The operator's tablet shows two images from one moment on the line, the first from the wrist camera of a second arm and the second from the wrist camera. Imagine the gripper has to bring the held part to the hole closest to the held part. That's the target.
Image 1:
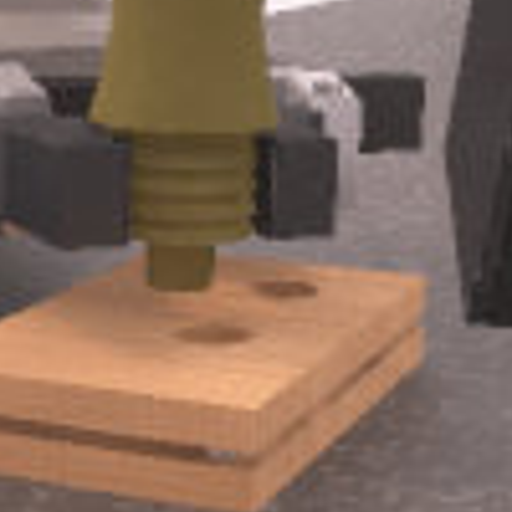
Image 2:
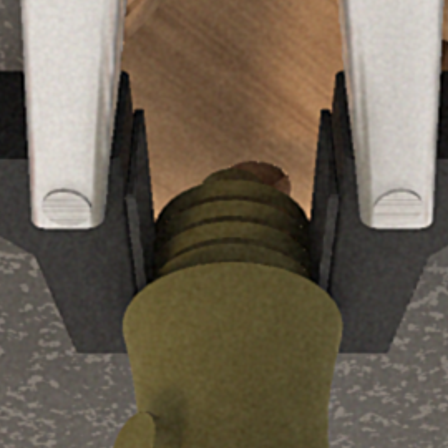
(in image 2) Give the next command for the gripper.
Move the held part 3 mm right and 5 mm farther from the camera. Then slide it straight in.
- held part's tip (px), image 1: (179, 285)
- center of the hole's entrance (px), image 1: (212, 334)
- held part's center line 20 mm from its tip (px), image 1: (184, 134)
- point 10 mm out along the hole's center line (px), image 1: (214, 259)
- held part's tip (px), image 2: (232, 192)
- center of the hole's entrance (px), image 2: (253, 190)
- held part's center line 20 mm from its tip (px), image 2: (232, 318)
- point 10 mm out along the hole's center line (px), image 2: (253, 245)
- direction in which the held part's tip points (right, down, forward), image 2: [0.00, -0.79, 0.61]
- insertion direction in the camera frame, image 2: [0.01, -0.79, 0.61]
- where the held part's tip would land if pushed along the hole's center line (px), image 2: (232, 162)
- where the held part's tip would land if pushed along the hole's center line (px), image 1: (178, 326)
